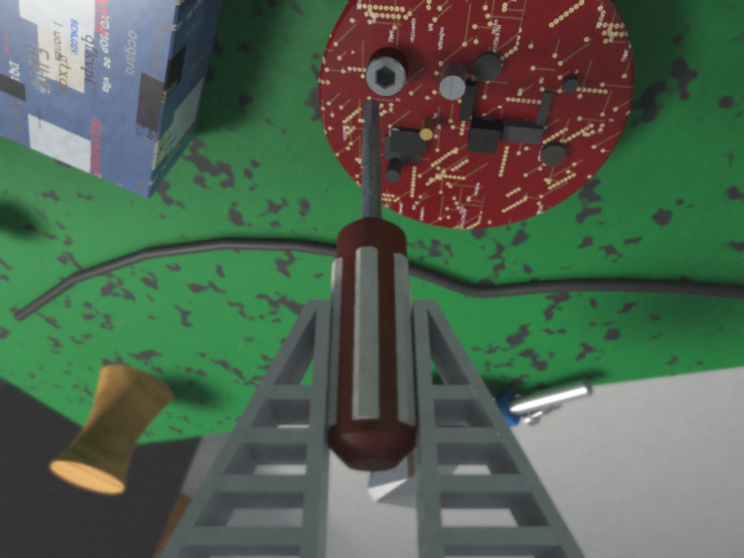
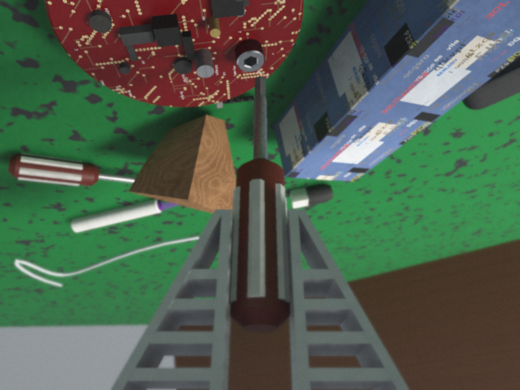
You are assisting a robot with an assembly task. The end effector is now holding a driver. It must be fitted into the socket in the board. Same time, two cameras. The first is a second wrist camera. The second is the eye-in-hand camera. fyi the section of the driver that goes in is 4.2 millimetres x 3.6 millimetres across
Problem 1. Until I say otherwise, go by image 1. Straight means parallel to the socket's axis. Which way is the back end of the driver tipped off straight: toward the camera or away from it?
The back end is tipped away from the camera.

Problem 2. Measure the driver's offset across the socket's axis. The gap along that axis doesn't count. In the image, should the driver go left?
No

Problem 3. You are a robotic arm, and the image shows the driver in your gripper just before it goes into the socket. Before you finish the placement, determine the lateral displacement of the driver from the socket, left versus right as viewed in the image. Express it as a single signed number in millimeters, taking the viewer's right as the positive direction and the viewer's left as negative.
-1 mm

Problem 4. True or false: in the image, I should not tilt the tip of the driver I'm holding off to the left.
True

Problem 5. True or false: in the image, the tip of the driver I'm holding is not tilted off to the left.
False

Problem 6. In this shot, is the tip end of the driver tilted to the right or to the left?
It's tilted to the left.

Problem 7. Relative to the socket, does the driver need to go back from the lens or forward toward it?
Forward toward the lens, 2 mm.

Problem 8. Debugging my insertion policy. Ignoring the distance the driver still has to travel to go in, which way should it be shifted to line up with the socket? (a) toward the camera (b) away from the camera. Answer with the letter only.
a

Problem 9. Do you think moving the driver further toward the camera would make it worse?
No
